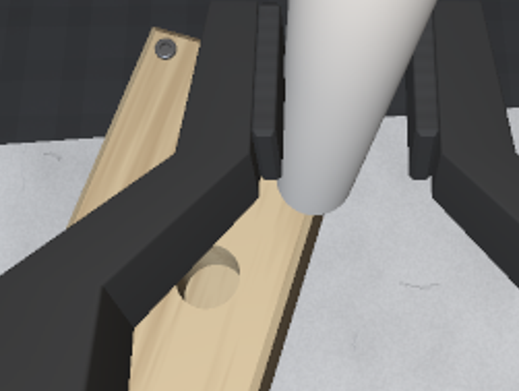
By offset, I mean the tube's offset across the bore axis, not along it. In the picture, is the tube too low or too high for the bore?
It's too high in the picture.

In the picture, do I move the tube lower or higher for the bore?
Move it lower in the picture.

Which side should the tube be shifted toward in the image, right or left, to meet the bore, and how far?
Left, 21.3 mm

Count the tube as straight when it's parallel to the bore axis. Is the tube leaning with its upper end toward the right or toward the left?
Its upper end is leaning toward the right.

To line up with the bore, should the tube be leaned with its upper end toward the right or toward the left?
Its upper end should be leaned toward the left.

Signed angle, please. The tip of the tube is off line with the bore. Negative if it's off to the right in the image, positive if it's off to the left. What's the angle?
3°

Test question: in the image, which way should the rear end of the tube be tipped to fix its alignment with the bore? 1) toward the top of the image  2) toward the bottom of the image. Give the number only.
1
